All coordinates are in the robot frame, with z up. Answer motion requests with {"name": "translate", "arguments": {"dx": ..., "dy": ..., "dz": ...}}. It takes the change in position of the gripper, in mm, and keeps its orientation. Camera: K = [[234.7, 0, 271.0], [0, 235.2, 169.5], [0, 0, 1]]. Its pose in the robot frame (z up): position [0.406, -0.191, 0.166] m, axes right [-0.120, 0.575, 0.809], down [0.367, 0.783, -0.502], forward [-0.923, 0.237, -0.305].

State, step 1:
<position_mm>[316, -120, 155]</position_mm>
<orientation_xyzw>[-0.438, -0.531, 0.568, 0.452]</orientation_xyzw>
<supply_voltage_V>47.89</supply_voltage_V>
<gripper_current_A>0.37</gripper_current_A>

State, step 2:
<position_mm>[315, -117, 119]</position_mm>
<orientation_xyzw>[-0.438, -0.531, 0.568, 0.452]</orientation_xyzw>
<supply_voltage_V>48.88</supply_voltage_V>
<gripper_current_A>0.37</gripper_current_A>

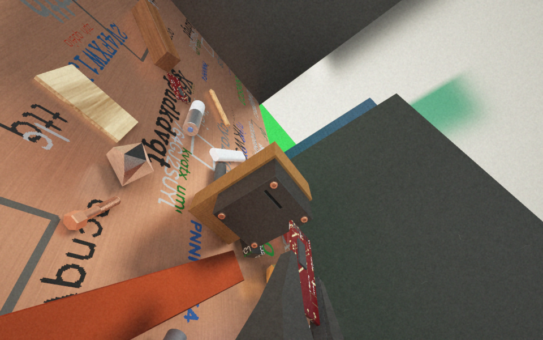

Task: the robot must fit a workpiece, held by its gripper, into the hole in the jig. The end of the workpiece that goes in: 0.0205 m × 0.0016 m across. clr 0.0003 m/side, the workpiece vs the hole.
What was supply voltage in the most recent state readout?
48.88 V
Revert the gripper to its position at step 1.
{"name": "translate", "arguments": {"dx": 1, "dy": -3, "dz": 36}}
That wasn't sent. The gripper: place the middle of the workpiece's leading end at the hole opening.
{"name": "translate", "arguments": {"dx": -41, "dy": -9, "dz": -19}}
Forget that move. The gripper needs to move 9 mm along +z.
{"name": "translate", "arguments": {"dx": 0, "dy": 0, "dz": 9}}
